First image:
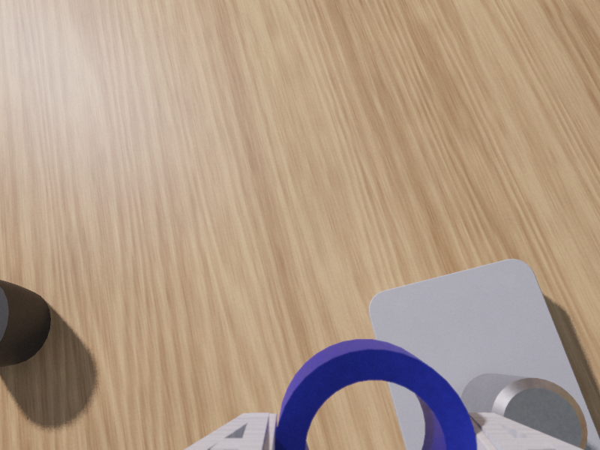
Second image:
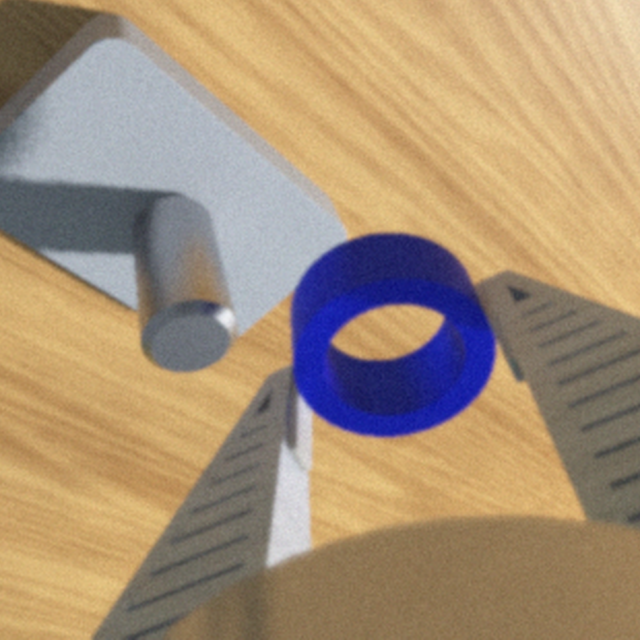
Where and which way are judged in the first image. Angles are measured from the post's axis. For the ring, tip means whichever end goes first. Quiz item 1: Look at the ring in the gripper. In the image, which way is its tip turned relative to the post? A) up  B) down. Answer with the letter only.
A
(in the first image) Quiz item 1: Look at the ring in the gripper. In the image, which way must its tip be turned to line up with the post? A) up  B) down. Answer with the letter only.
B
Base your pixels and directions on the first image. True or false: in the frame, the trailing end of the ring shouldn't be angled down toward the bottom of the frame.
True
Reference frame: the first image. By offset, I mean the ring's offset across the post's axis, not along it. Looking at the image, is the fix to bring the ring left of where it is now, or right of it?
The fix is to bring it right.
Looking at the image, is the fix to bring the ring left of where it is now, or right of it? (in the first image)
The fix is to bring it right.
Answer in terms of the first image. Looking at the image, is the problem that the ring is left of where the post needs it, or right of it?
It's left of it.
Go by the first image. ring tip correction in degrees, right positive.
7.8
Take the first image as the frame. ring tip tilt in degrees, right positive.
-7.8
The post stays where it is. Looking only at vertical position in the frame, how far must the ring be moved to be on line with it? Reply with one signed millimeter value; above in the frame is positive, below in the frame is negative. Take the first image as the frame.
-1.3 mm
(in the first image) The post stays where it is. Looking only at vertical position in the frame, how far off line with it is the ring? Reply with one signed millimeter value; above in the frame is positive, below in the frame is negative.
+1.3 mm
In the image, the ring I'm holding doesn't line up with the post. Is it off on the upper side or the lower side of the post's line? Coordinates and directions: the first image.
upper
